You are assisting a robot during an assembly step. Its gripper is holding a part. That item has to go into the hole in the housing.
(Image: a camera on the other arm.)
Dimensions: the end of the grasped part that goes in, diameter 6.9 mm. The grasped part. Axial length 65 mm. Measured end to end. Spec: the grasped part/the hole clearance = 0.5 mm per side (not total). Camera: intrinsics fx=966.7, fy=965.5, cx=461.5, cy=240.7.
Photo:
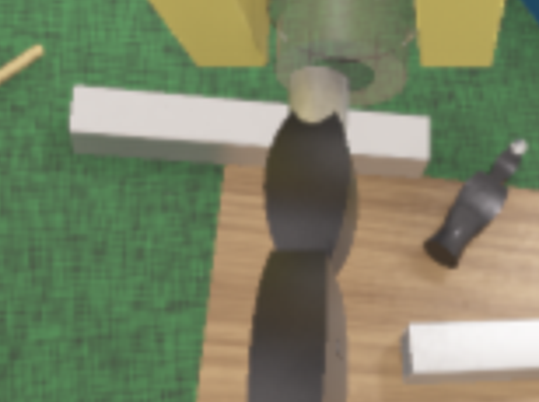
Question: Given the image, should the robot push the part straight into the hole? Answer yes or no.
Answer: No. Move the part 2 mm right. Then slide it straight in.

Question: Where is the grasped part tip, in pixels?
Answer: [319, 80]

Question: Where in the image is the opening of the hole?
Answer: [341, 75]

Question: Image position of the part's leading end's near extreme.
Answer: [320, 65]

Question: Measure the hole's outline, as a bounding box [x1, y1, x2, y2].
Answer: [307, 58, 375, 92]

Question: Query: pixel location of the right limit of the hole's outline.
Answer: [375, 78]

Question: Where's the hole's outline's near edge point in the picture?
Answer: [342, 58]

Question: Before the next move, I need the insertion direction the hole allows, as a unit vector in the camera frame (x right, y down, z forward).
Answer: [0.00, -0.94, 0.35]

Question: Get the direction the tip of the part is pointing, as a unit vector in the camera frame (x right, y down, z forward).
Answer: [0.00, -0.94, 0.35]

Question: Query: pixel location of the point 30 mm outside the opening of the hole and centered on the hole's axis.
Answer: [329, 323]

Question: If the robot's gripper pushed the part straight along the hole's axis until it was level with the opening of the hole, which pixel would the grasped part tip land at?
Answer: [320, 74]

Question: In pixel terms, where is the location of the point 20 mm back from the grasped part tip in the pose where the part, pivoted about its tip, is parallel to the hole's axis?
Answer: [310, 241]
